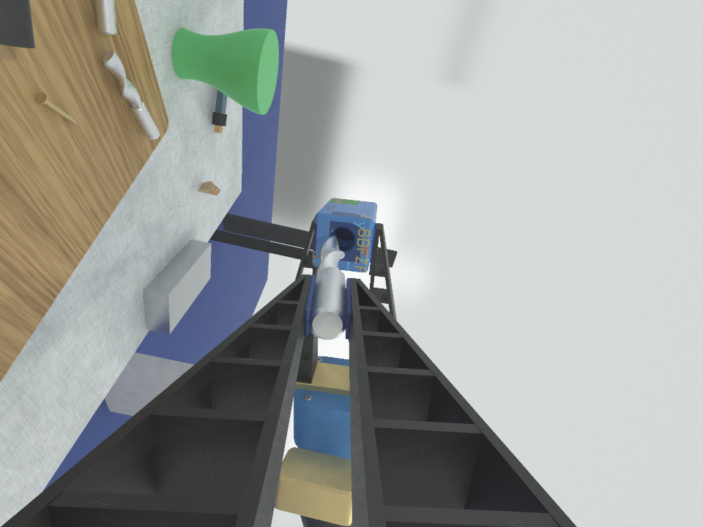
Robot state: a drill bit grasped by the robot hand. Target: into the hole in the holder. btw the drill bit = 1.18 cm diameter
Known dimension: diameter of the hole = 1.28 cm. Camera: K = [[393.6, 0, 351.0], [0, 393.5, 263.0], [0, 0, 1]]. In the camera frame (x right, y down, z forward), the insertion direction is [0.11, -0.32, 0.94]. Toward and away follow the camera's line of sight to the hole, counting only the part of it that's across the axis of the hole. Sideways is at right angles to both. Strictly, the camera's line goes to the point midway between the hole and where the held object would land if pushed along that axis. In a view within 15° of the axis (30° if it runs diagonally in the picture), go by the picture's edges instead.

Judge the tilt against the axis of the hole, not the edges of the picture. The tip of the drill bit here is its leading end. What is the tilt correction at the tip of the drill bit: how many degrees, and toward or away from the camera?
4° toward the camera

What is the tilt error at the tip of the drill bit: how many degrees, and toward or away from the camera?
4° away from the camera
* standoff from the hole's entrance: 0.36 cm
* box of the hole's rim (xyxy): [329, 228, 353, 251]
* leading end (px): (333, 246)
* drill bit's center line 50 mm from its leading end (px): (330, 281)

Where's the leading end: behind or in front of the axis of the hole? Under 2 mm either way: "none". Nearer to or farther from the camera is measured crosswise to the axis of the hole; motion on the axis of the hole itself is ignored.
behind

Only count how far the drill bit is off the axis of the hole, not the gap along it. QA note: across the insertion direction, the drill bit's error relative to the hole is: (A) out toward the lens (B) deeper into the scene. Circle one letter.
B

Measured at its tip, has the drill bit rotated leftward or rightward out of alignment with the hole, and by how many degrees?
Leftward, 7°

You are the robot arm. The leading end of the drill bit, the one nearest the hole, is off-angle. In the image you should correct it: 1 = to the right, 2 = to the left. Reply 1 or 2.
1
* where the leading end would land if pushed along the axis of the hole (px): (334, 244)
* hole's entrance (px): (341, 240)
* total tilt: 7°
